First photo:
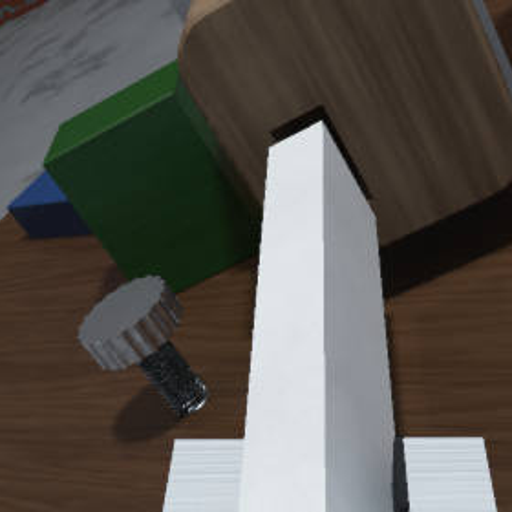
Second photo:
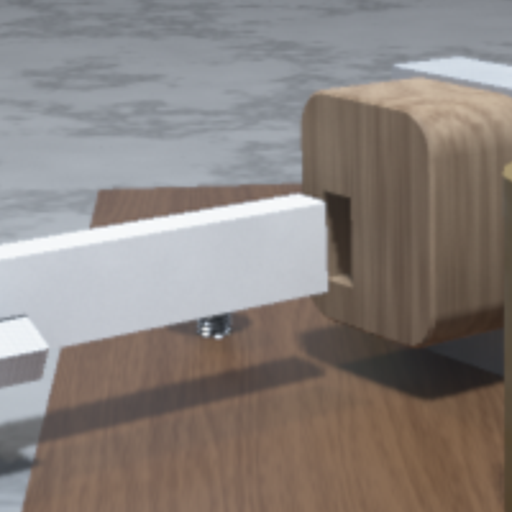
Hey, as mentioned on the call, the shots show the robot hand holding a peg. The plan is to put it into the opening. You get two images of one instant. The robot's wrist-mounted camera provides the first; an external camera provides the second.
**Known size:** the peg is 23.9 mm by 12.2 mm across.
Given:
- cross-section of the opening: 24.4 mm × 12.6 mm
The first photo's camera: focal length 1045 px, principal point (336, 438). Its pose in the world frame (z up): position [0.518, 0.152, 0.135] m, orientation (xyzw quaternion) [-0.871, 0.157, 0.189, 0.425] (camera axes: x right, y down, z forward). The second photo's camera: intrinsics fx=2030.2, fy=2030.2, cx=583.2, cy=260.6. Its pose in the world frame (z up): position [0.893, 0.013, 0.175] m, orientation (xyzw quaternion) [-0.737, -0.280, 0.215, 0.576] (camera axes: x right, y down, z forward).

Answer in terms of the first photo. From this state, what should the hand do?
It's lined up and straight, so guide it straight in.
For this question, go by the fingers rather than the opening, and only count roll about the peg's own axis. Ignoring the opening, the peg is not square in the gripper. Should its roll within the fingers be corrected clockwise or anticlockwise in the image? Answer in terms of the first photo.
Clockwise
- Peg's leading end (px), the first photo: (323, 183)
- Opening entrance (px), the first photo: (323, 166)
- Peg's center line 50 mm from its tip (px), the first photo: (324, 314)
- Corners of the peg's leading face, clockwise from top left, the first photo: (269, 147), (322, 120), (375, 216), (324, 240)
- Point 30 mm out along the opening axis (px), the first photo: (323, 234)
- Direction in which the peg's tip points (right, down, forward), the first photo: [-0.01, -0.64, 0.77]
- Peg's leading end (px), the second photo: (312, 243)
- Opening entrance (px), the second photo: (337, 238)
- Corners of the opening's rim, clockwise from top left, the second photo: (323, 190), (350, 197), (352, 287), (325, 278)
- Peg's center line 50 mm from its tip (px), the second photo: (145, 274)
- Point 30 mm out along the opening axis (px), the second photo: (242, 256)
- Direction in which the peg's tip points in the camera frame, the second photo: [0.74, -0.16, 0.65]
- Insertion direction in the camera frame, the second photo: [0.74, -0.16, 0.65]
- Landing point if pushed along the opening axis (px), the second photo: (338, 238)
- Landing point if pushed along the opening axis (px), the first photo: (323, 166)
